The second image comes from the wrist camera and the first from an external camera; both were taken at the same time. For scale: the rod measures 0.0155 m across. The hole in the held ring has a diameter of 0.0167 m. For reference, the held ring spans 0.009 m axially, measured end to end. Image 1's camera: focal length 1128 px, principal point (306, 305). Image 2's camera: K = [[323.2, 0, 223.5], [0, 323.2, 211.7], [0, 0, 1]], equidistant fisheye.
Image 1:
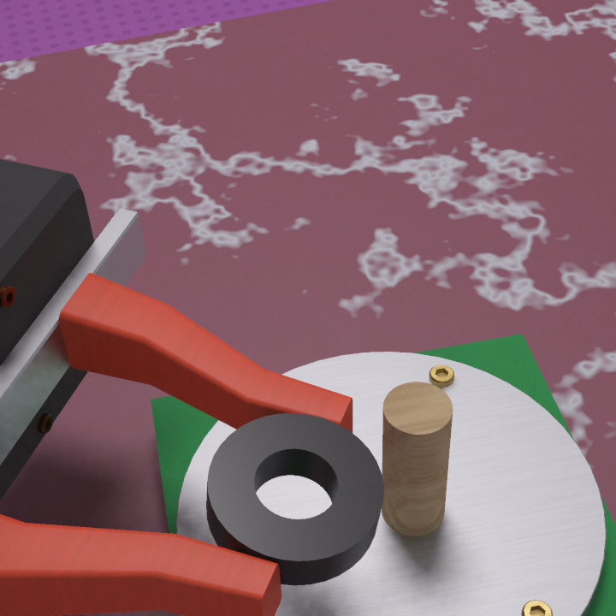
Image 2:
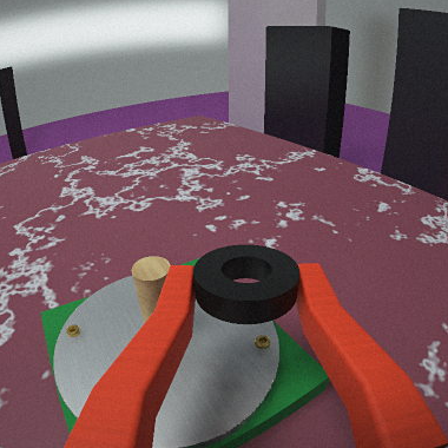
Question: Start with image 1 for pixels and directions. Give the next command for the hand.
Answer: Tilt the held ring's top 7.3 deg left and 2.2 deg away from the camera, pivoting on its lower end. Shift the held ring 26.8 mm right and 29.2 mm away from the camera. Then slide it straight on.
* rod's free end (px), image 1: (417, 407)
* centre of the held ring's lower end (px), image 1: (292, 509)
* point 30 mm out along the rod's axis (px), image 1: (422, 310)
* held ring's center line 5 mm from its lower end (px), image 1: (294, 495)
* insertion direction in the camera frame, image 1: [0.04, 0.72, 0.69]
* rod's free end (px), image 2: (150, 267)
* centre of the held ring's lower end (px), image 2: (246, 291)
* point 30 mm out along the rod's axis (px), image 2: (139, 199)
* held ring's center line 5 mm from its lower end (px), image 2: (246, 279)
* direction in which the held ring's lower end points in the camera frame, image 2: [0.01, 0.93, 0.37]
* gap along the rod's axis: 2.4 mm
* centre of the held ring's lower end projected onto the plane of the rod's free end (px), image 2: (245, 296)
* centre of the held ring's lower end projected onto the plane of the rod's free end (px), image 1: (293, 516)
